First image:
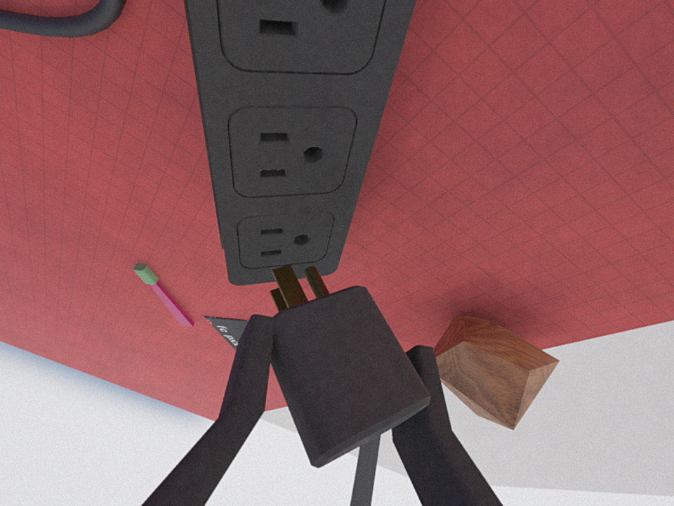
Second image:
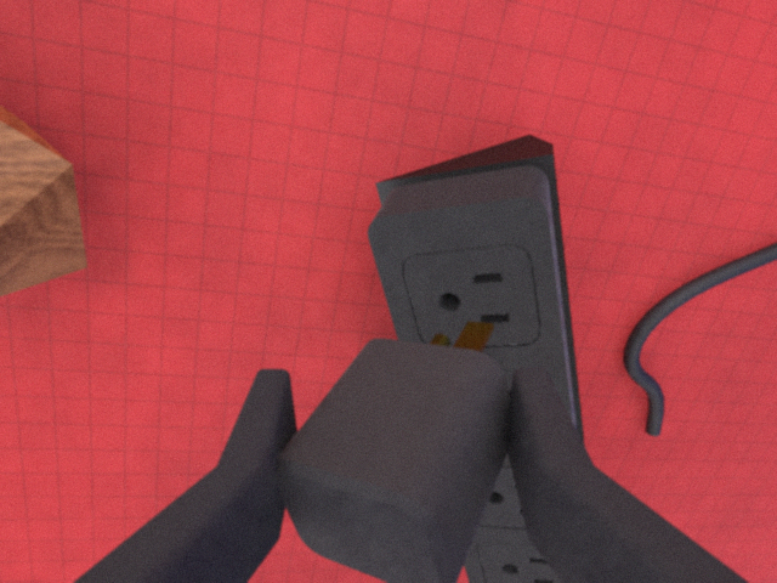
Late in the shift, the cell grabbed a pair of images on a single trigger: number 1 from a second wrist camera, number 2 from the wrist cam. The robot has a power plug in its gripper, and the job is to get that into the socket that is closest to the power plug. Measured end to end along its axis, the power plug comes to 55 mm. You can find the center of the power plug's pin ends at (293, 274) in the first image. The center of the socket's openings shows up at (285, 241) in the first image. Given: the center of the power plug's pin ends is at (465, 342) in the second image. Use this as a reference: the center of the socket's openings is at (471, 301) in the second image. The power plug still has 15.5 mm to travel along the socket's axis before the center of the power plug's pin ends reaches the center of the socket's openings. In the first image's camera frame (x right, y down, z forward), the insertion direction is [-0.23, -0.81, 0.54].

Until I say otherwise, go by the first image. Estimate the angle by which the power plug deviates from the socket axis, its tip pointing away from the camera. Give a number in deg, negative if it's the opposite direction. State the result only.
-2
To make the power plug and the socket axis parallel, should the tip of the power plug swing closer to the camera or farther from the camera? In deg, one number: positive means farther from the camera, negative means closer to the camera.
2
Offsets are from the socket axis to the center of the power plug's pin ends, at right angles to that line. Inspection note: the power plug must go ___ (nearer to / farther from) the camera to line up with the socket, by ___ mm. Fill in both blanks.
Farther from, 2 mm
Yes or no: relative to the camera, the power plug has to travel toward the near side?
No
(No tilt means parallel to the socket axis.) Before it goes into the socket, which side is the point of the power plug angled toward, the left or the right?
It's angled toward the left.
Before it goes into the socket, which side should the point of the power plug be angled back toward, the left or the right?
It should be angled back toward the right.
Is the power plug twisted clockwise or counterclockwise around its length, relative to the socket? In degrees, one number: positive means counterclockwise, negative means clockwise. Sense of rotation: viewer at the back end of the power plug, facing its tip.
-2
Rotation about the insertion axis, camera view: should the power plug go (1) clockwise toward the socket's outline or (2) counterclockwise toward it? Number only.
2
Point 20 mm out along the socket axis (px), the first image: (295, 288)
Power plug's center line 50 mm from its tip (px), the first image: (363, 417)
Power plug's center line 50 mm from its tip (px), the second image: (369, 509)
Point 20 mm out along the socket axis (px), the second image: (461, 347)
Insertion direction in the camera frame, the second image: [0.26, -0.52, 0.81]
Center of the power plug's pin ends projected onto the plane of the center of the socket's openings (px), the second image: (472, 307)
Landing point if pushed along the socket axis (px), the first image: (286, 238)
